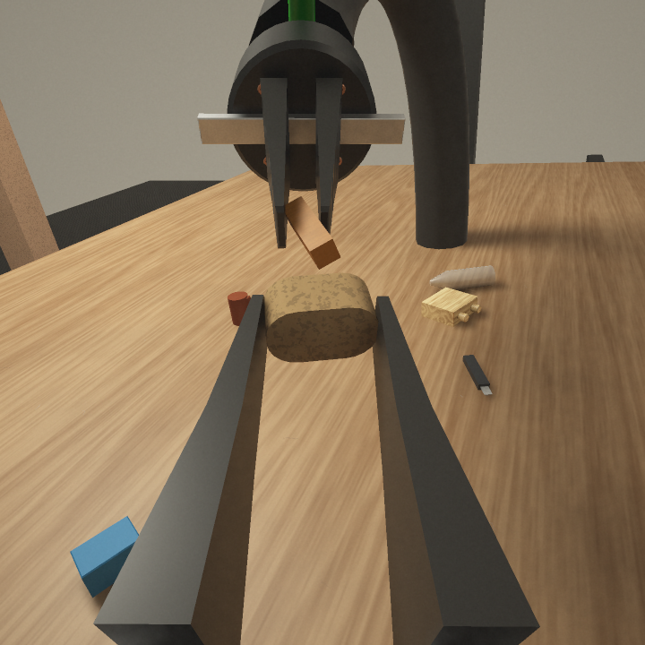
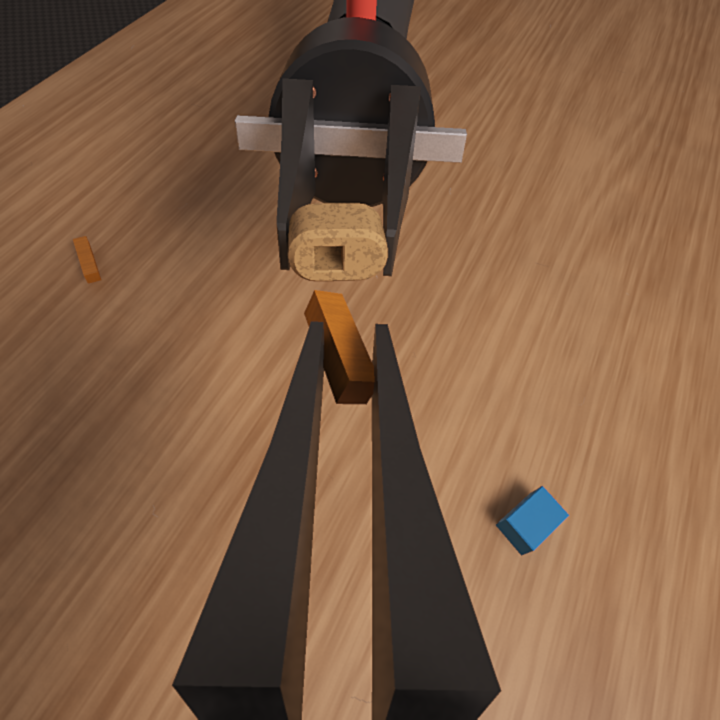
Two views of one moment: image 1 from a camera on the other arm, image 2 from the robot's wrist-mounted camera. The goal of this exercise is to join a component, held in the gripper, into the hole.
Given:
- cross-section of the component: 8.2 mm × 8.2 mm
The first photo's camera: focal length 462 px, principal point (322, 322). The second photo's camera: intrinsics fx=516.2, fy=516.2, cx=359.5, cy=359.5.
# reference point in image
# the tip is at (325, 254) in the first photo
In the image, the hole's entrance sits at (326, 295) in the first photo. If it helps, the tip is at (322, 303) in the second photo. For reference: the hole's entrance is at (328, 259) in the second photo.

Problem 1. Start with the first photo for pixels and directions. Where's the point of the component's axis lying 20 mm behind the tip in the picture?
(305, 225)

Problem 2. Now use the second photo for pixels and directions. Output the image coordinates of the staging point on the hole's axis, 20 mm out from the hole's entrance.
(332, 303)

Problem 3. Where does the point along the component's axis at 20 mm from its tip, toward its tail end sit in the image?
(344, 357)

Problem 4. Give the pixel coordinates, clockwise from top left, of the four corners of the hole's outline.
(314, 247), (343, 247), (342, 270), (314, 271)

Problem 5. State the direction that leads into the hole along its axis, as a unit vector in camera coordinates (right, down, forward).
[-0.09, -0.72, 0.69]

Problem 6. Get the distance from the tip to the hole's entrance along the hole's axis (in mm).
20

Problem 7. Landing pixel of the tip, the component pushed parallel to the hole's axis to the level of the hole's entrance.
(320, 259)

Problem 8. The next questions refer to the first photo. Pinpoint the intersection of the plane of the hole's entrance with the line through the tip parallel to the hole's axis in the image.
(335, 294)

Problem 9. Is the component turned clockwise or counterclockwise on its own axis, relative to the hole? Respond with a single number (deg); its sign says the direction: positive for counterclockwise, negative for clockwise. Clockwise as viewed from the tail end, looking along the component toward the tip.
-22

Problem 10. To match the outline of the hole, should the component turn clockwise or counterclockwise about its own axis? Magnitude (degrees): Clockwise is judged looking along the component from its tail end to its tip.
22 degrees counterclockwise

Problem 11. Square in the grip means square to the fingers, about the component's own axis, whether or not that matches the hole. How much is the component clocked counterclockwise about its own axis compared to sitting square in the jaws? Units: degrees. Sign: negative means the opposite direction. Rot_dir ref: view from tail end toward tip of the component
-22

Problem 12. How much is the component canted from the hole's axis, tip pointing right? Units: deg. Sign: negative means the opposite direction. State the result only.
13

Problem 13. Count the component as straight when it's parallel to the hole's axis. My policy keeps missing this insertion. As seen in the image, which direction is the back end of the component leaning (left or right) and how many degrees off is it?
Left, 13 degrees
